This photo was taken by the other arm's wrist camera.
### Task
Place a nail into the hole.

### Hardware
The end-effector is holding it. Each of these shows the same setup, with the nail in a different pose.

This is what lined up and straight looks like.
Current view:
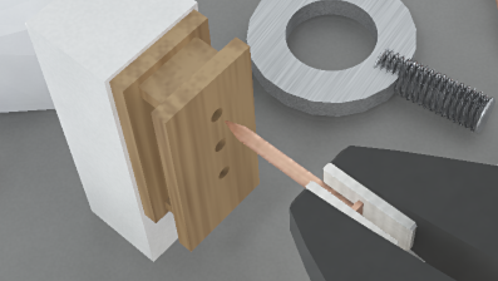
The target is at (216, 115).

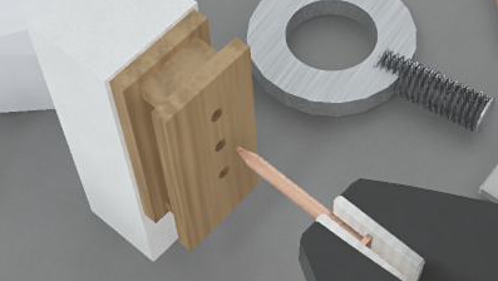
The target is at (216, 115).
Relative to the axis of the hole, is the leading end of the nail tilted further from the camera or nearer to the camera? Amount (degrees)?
Nearer, 2.1°
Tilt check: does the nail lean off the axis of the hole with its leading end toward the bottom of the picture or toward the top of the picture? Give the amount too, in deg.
Up, 1.9°
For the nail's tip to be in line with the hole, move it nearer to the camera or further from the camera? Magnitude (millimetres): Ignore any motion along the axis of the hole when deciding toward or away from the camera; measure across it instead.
Nearer, 3.3 mm
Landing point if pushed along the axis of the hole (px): (214, 131)

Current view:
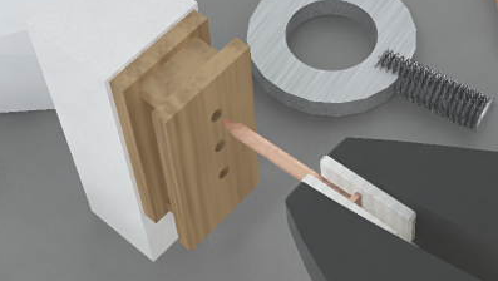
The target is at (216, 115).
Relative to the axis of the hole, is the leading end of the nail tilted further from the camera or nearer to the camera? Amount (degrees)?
Further, 3.5°
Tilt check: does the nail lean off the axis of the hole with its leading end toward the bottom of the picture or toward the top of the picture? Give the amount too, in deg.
Down, 1.8°
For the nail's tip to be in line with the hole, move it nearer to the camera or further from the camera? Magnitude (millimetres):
Further, 3.1 mm
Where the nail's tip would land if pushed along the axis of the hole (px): (210, 111)

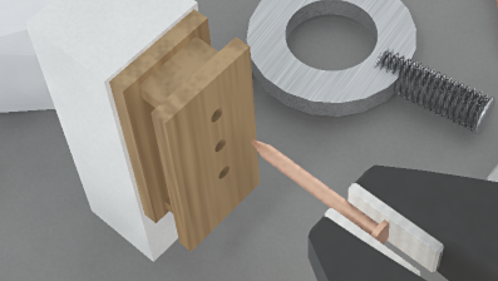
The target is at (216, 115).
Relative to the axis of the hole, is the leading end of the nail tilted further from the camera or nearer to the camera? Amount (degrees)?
Further, 3.1°
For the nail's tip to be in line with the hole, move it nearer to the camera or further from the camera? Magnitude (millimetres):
Nearer, 1.4 mm
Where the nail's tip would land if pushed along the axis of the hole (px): (219, 117)

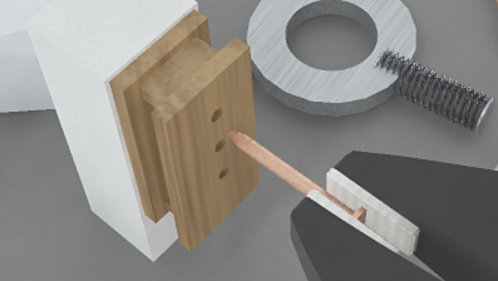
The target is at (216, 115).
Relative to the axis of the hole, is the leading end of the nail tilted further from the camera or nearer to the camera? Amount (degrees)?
Nearer, 0.6°
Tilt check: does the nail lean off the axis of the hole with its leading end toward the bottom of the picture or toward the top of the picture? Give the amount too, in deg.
Down, 0.2°
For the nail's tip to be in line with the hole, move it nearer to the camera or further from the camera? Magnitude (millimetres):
Nearer, 0.6 mm
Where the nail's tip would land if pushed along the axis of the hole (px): (214, 121)
